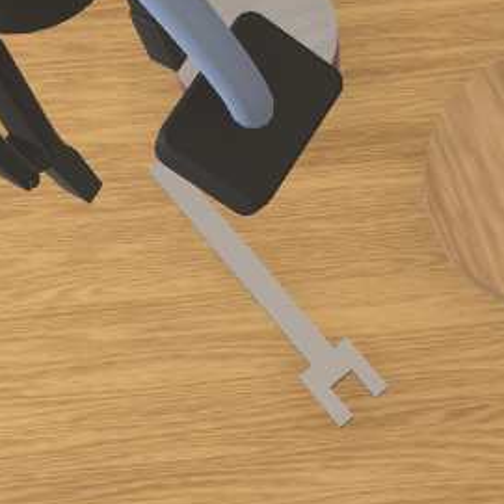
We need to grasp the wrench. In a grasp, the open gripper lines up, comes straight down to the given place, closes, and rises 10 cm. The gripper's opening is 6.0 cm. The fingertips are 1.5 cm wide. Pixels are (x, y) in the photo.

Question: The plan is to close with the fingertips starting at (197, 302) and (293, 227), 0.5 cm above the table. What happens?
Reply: It's held firmly, and lifts cleanly.
